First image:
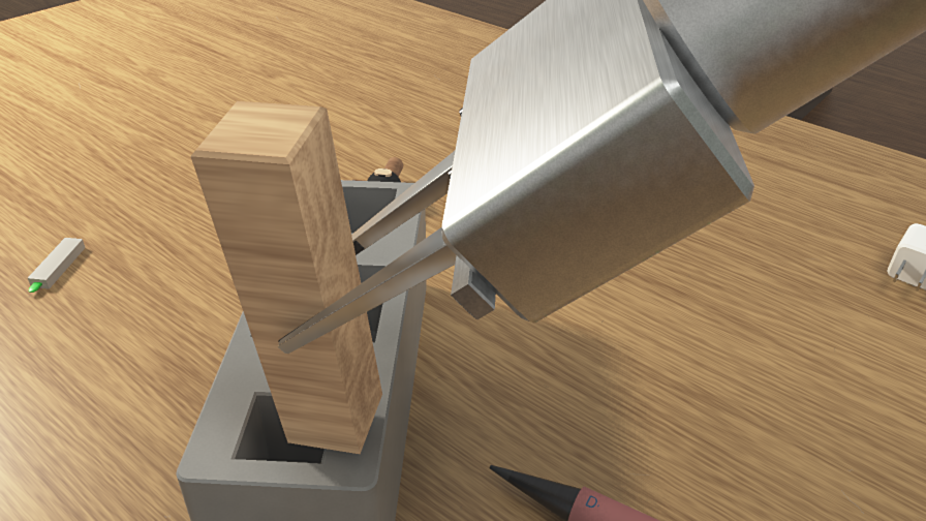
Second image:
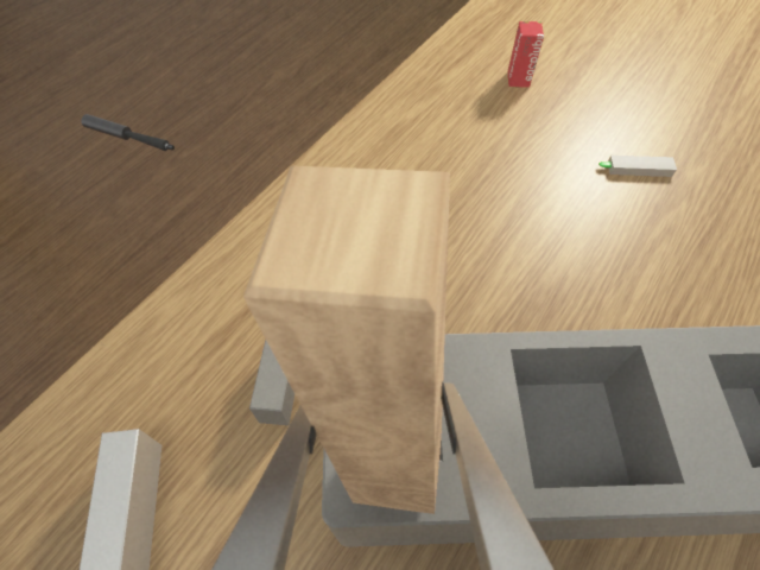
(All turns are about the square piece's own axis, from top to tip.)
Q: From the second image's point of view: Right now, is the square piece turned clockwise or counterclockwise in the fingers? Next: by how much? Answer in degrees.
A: clockwise, 8 deg
